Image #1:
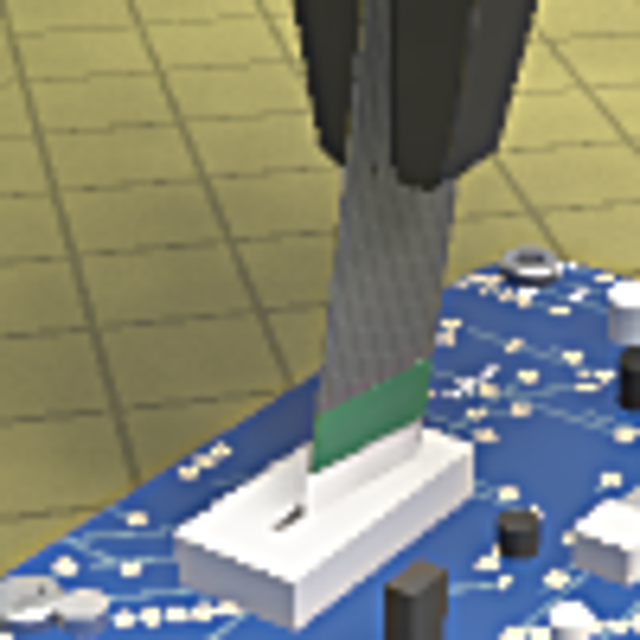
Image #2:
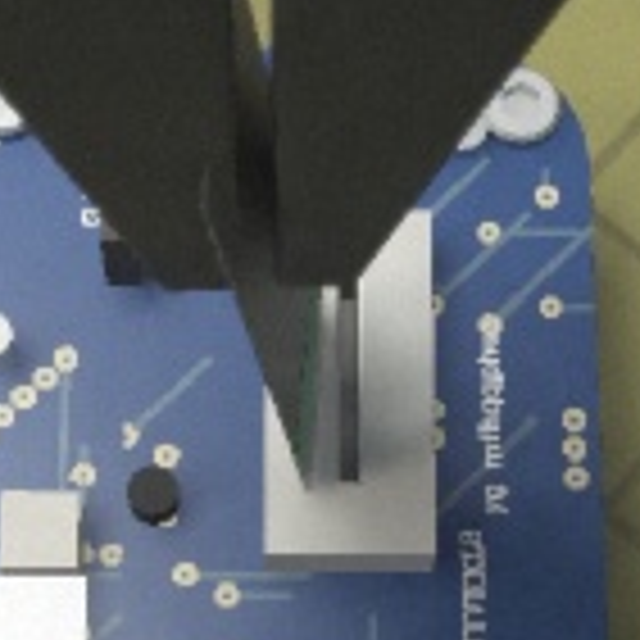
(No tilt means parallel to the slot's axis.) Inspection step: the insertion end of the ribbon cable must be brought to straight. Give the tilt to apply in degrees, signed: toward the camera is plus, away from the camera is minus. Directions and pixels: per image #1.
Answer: 2°
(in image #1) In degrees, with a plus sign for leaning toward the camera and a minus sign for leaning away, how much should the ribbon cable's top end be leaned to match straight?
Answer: -2°
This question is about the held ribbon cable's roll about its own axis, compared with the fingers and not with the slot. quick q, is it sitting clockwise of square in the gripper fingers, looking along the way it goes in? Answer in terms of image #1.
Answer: yes
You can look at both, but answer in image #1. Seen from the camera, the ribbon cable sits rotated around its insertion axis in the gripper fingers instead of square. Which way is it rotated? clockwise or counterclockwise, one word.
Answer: clockwise
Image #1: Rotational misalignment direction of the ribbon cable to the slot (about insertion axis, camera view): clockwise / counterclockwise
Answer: clockwise
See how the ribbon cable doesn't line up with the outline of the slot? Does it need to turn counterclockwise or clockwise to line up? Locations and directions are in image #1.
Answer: counterclockwise
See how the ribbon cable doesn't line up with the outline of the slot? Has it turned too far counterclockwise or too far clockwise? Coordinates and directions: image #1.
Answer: clockwise
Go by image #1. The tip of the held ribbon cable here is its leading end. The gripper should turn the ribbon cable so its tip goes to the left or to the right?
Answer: So the tip goes to the right.
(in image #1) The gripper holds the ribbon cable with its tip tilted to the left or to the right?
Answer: The tip is tilted to the left.
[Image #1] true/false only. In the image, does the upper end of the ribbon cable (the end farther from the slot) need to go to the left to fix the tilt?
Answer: true
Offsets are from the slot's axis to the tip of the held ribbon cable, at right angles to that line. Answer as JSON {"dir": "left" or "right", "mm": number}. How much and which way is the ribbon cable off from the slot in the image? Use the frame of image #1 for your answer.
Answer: {"dir": "right", "mm": 2.8}
